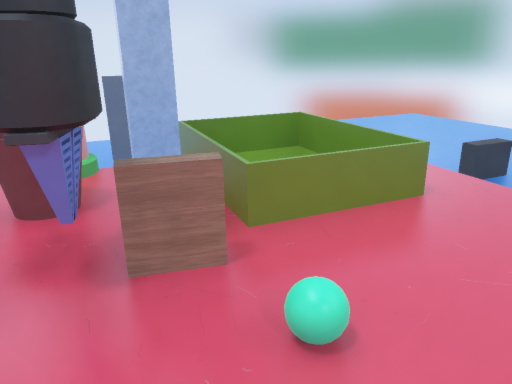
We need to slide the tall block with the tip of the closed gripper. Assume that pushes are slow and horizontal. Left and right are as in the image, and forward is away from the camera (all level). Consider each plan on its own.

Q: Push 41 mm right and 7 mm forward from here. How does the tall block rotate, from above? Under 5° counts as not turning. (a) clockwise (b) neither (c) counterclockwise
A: b

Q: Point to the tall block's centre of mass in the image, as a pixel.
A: (174, 214)

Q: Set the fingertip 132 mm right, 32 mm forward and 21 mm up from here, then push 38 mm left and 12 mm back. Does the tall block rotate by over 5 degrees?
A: No.

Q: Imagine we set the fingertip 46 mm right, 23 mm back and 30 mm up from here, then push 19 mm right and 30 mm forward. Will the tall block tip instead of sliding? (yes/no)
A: yes

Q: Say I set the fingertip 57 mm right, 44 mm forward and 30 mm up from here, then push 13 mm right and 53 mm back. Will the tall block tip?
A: Yes

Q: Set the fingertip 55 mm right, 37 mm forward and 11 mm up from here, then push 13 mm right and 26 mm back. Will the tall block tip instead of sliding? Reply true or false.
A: true

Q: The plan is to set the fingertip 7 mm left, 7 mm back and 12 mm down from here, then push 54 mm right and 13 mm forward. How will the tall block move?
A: It slides along with almost no turn.

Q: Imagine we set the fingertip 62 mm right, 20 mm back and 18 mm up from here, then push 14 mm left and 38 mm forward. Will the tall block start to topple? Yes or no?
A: Yes

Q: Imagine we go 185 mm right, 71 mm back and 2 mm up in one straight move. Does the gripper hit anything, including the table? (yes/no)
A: yes

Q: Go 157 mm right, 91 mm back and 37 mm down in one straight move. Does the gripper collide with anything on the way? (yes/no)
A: yes
